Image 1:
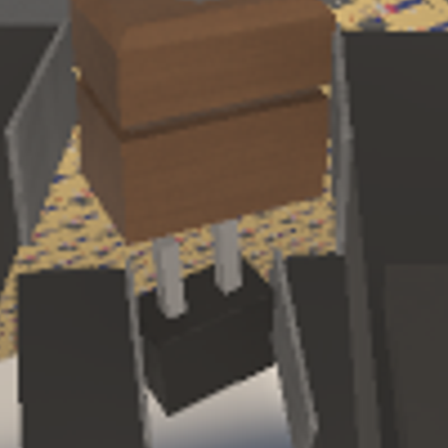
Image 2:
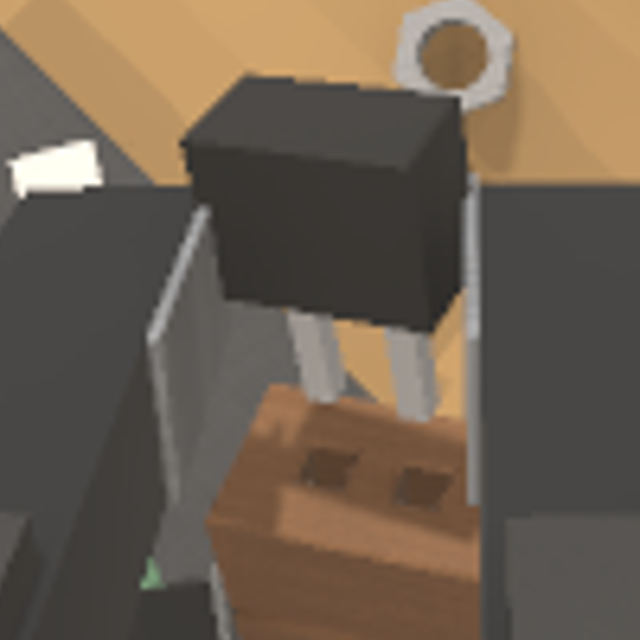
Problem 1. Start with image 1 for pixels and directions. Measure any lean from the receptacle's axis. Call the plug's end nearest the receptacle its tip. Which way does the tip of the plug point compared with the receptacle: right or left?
Left
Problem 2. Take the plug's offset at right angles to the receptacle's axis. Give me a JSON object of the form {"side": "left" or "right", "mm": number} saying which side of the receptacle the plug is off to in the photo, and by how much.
{"side": "left", "mm": 0.8}
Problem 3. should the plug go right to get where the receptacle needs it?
yes
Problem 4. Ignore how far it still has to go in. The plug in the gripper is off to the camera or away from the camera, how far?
Away from the camera, 1.8 mm.
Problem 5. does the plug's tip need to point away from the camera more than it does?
yes
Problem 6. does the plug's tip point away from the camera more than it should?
no
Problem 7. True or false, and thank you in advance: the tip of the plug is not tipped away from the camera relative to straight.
True
